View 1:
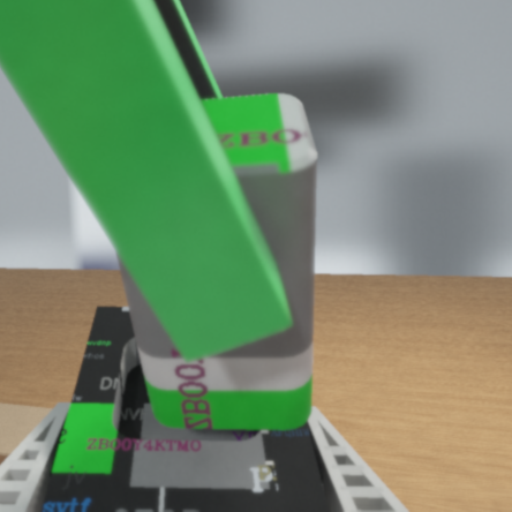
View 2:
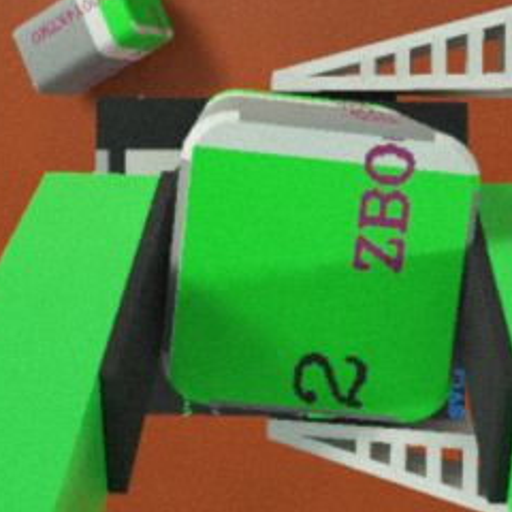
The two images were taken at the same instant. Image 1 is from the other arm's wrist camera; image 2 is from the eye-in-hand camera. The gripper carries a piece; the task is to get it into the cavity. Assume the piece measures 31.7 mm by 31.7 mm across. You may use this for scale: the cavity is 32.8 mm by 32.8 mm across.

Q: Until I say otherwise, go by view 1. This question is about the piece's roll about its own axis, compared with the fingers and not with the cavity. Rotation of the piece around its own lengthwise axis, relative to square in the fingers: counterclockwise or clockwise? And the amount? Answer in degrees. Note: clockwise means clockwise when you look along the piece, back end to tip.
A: 5.1° clockwise
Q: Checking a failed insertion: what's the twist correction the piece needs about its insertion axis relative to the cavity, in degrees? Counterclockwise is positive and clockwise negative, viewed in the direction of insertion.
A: 5.5°
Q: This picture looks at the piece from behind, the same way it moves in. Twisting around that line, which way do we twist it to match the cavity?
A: Counterclockwise.
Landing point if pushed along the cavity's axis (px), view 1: (229, 397)
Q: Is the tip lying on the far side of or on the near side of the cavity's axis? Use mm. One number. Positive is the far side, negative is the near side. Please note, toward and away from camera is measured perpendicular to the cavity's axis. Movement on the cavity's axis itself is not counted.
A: -4.2
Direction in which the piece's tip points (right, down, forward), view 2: [-0.06, -0.12, 0.99]
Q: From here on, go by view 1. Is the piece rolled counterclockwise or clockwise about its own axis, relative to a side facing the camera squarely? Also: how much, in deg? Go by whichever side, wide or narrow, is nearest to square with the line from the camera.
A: 5.6° clockwise
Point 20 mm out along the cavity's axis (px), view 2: (261, 265)
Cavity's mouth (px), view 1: (187, 380)
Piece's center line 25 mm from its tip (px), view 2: (305, 224)
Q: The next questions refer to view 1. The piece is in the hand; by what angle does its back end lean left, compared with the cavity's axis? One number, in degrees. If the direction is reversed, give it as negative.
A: 6.8
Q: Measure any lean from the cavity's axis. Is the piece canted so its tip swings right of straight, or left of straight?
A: Right
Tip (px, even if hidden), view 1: (231, 368)
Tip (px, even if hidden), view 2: (296, 198)
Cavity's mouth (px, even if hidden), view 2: (266, 255)
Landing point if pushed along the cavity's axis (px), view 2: (296, 197)
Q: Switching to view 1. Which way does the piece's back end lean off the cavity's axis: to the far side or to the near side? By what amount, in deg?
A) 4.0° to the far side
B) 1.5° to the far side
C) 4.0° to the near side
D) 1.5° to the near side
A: C
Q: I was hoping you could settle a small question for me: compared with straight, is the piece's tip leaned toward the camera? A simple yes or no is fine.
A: No
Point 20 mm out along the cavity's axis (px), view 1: (188, 312)
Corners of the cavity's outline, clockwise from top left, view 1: (126, 333), (250, 335), (267, 441), (108, 439)
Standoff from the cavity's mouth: 8.8 mm
